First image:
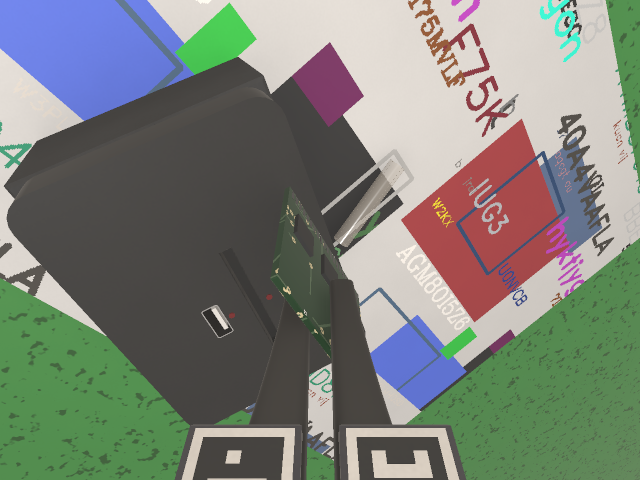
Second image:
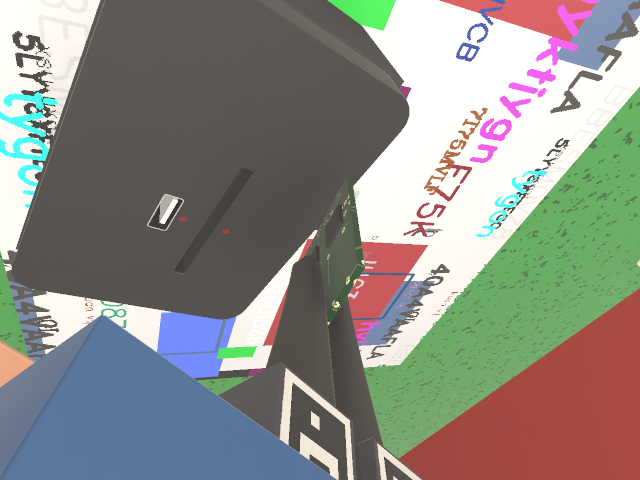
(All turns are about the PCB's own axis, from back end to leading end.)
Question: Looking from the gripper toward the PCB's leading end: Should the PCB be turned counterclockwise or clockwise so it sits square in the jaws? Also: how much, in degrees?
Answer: 28° clockwise
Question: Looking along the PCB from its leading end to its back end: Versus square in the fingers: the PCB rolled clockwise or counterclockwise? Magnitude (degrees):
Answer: 28° clockwise
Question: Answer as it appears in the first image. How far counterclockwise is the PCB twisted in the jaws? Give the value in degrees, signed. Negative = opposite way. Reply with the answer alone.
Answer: 28
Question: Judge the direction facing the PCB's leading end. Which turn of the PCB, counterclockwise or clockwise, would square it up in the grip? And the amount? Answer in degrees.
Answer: 28° counterclockwise
